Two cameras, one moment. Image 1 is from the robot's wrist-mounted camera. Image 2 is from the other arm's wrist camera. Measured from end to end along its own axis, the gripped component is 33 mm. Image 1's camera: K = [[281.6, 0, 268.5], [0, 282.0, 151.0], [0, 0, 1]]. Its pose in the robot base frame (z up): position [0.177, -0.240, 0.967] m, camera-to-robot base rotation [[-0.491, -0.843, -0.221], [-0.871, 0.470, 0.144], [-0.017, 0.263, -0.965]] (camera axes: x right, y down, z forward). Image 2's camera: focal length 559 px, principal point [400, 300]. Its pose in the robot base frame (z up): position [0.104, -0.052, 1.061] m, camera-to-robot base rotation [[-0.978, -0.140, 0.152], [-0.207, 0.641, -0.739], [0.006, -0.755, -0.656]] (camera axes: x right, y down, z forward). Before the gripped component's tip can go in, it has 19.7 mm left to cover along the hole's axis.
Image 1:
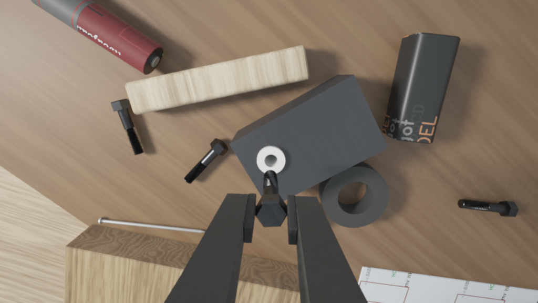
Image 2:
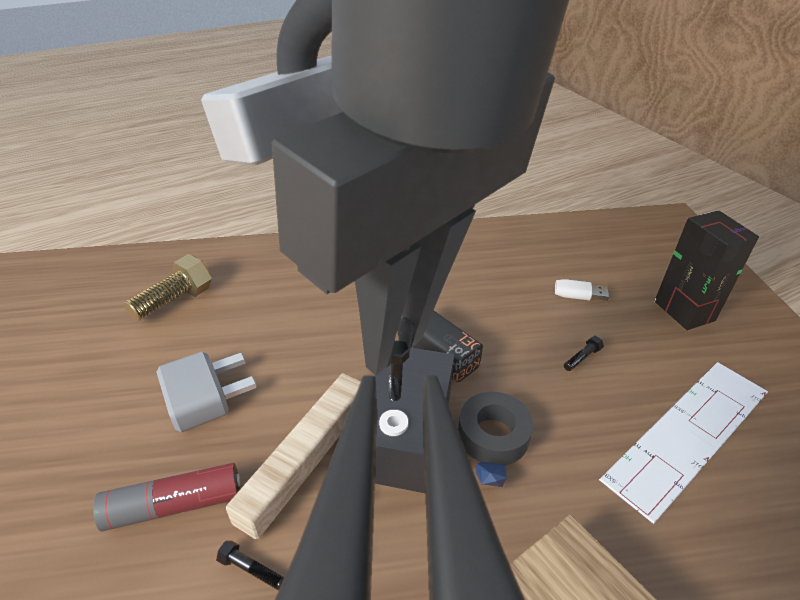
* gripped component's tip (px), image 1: [270, 175]
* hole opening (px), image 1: [271, 160]
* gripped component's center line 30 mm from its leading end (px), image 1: [271, 209]
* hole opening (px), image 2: [393, 421]
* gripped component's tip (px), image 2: [394, 396]
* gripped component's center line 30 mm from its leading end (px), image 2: [397, 352]
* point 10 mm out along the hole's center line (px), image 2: [393, 408]
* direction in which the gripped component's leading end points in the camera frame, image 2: [-0.04, 0.75, 0.66]
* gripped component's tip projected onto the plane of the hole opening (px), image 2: [394, 422]
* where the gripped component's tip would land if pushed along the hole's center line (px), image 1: [270, 162]

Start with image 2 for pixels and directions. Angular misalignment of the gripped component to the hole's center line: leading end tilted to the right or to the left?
left
